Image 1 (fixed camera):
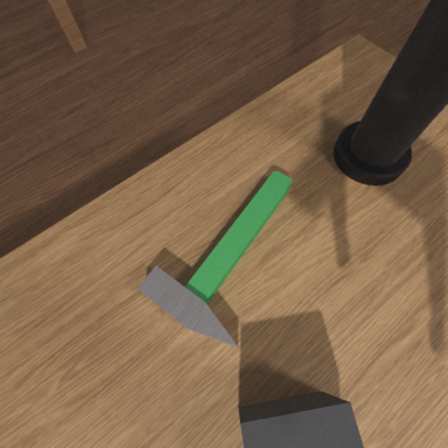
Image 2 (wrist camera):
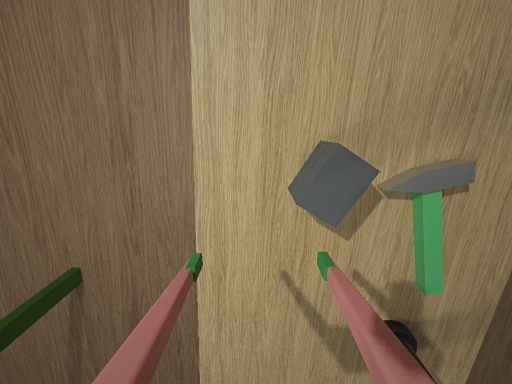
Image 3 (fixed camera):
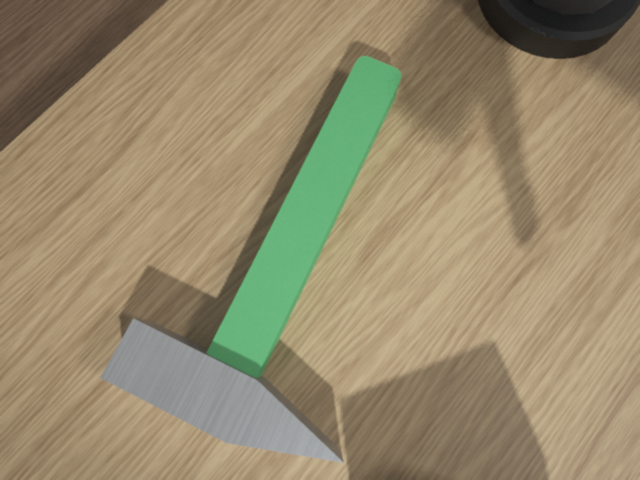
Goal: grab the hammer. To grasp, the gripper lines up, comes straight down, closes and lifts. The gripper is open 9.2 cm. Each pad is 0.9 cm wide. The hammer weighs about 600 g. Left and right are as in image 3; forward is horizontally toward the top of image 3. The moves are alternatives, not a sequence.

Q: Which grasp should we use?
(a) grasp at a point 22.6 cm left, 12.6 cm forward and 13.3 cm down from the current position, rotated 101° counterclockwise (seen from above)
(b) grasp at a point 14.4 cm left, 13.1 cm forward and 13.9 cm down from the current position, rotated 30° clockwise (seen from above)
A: (a)

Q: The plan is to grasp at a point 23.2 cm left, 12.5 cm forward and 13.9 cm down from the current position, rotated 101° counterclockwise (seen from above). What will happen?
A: It's held firmly, and lifts cleanly.

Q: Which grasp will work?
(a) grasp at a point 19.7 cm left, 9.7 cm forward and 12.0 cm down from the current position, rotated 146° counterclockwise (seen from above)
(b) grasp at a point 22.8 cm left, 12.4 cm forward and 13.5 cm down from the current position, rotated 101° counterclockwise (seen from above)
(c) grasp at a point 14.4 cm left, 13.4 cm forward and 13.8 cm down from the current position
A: (b)

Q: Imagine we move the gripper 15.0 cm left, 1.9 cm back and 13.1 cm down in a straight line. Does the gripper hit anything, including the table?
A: Yes.
